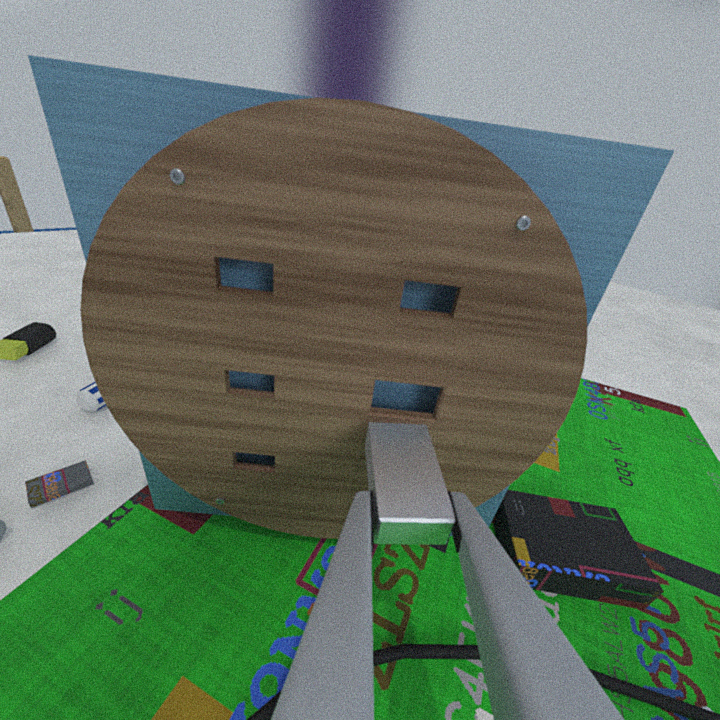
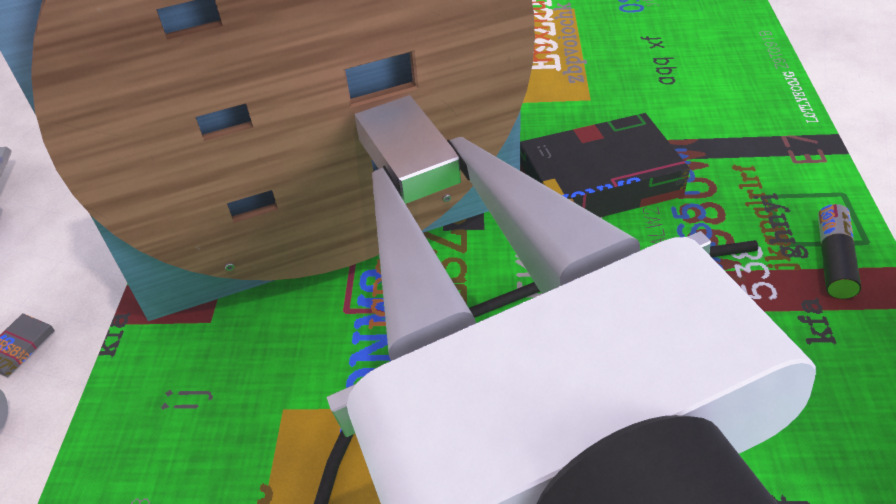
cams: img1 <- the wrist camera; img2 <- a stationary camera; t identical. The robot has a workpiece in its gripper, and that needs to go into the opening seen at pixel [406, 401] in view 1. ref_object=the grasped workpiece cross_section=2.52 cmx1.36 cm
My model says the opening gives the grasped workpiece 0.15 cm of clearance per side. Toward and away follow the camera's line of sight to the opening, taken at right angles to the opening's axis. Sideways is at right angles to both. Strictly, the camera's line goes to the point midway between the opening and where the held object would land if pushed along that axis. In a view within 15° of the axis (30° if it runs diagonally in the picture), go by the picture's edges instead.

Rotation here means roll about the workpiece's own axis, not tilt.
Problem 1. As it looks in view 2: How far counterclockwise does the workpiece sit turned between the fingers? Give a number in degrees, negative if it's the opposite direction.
-6
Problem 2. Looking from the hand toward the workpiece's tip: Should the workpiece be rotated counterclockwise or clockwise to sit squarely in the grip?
Counterclockwise
